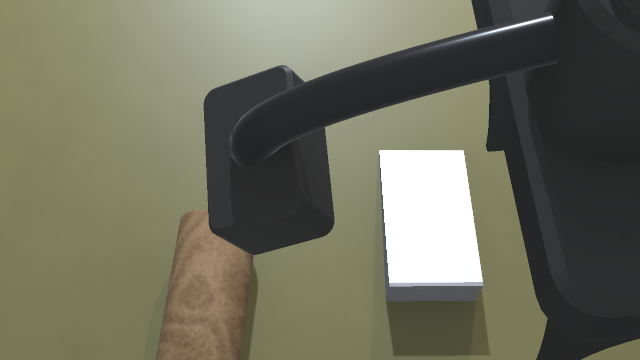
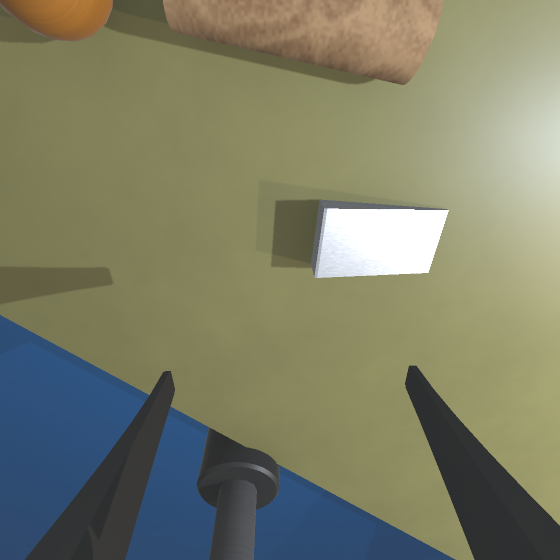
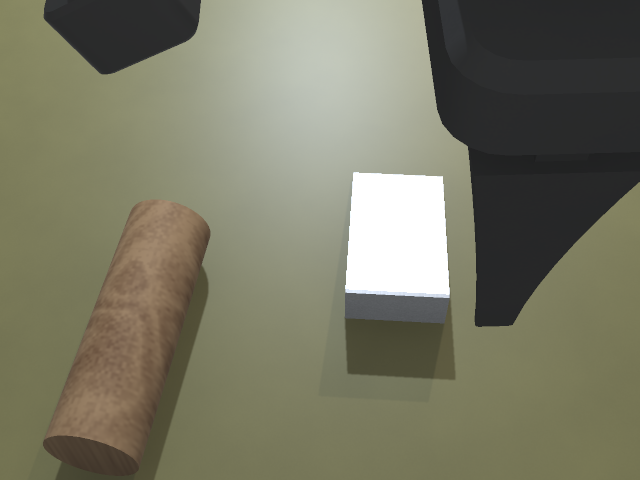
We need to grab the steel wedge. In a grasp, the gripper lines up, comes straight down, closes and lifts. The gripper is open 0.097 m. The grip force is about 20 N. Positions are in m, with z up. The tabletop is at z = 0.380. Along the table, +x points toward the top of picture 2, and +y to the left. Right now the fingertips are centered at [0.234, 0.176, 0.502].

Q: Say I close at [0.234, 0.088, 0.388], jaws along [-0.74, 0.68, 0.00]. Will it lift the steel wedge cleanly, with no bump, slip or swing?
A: No
